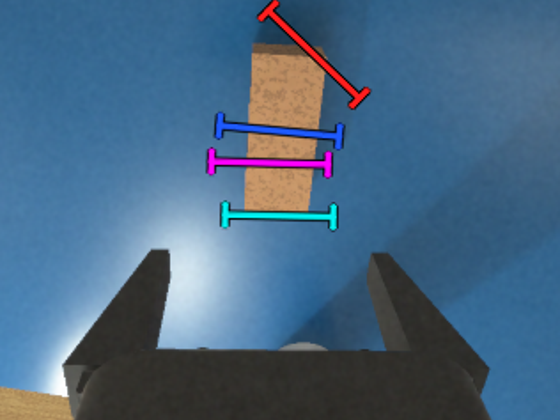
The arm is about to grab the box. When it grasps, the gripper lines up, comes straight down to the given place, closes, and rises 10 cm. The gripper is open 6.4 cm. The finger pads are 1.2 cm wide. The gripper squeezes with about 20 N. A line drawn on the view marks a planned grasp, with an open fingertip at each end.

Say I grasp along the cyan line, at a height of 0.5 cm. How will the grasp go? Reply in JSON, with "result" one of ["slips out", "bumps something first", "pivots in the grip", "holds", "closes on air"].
{"result": "closes on air"}
